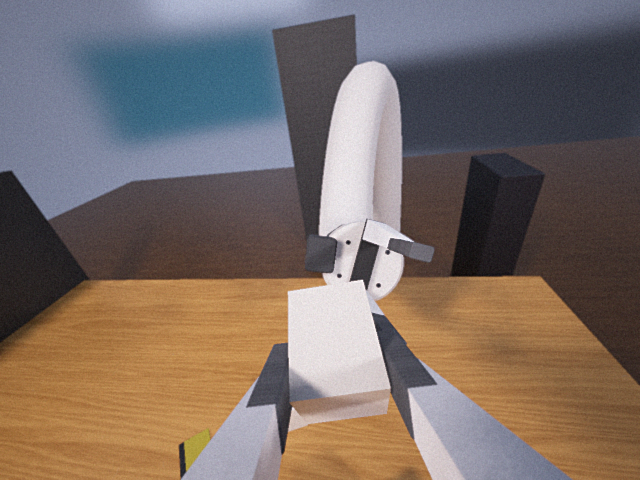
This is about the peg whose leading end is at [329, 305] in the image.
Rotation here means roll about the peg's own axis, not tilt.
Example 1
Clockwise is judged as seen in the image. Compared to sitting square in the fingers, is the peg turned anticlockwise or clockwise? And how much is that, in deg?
anticlockwise, 3 degrees
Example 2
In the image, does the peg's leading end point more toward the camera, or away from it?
away
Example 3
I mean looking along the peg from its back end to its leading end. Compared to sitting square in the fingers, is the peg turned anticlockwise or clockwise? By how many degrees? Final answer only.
anticlockwise, 3 degrees
